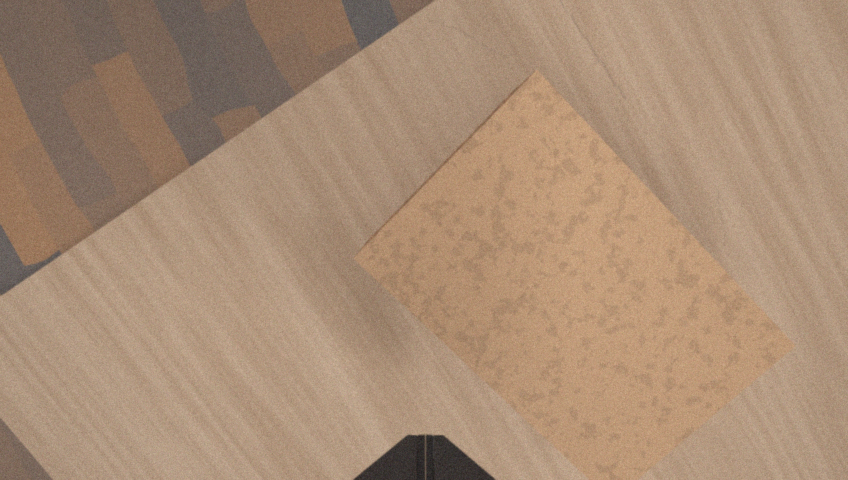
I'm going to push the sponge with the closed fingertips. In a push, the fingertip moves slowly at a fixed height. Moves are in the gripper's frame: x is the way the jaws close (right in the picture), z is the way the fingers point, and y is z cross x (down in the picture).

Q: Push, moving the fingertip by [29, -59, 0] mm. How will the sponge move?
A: It slides, and turns clockwise by about 15° (seen from above).

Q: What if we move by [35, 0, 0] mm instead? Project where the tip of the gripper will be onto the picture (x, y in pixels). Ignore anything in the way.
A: [538, 443]

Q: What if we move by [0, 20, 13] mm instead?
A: [425, 474]

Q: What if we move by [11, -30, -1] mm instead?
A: [464, 351]

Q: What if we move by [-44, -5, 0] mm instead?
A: [282, 425]
